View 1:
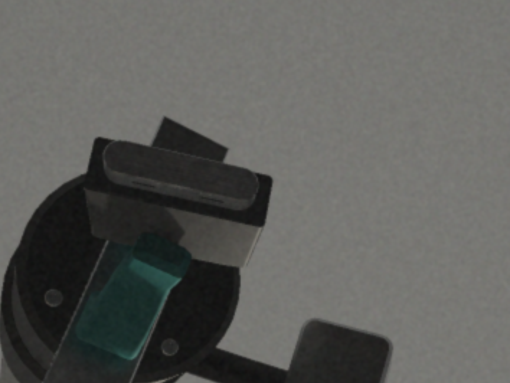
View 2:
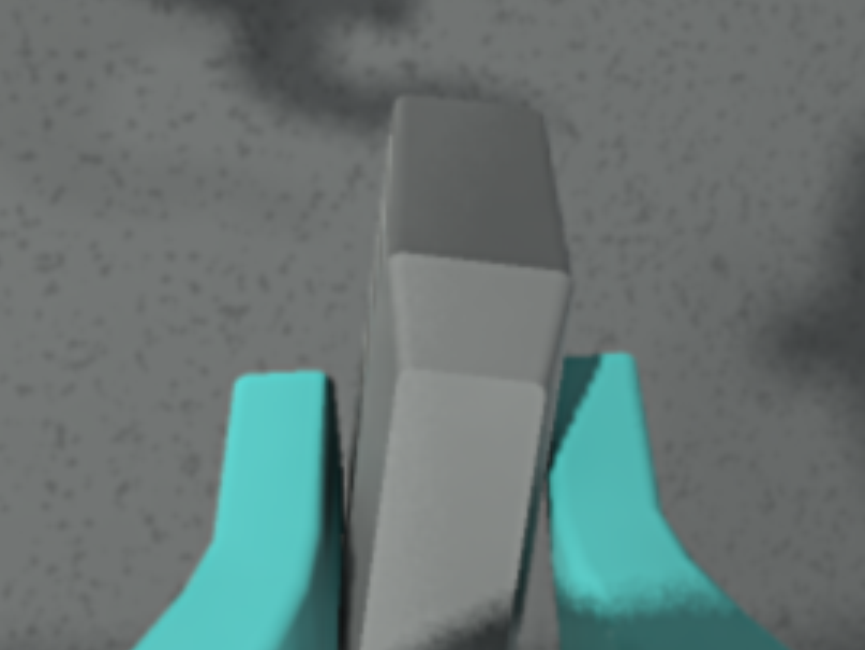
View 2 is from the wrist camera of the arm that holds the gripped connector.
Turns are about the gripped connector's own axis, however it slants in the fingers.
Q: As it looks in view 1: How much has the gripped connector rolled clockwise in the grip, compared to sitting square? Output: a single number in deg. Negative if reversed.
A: -10.8
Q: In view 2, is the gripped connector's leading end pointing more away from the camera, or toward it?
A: away
